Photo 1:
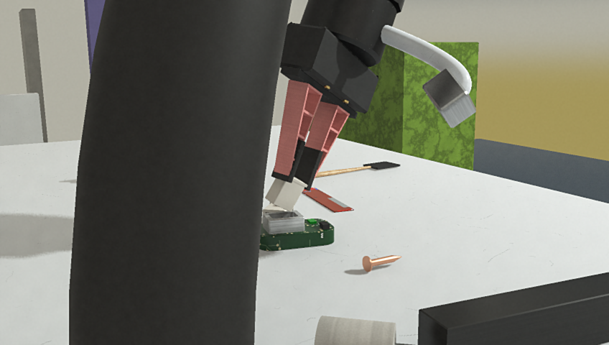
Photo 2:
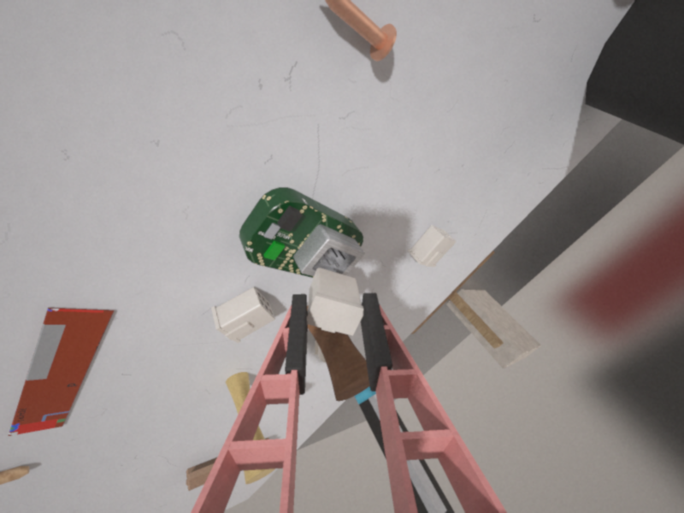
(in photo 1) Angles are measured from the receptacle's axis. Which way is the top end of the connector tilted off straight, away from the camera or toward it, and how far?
Away from the camera, 7 degrees

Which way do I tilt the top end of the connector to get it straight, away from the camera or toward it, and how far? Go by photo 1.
Toward the camera, 7 degrees

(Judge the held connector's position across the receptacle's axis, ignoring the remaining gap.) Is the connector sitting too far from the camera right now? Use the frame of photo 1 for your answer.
Yes

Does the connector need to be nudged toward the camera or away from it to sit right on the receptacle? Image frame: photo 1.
Toward it

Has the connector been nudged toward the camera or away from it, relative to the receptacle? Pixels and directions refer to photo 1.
Away from it

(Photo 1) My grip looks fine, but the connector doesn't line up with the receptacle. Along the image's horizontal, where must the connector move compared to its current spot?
To the right of it.

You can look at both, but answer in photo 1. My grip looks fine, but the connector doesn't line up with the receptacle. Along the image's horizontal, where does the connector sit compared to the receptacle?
To the left of it.

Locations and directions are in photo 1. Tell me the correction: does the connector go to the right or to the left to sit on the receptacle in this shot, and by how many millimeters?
To the right, 4 millimeters

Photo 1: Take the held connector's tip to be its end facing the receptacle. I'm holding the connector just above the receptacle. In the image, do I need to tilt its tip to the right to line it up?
Yes

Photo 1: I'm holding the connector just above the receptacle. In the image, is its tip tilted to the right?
No
